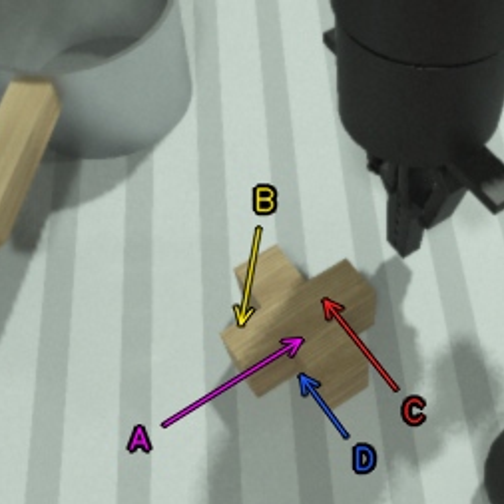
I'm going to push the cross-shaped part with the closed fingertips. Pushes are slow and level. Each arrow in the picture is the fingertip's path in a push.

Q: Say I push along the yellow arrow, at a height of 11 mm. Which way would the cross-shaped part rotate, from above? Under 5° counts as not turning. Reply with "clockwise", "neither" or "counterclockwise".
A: counterclockwise
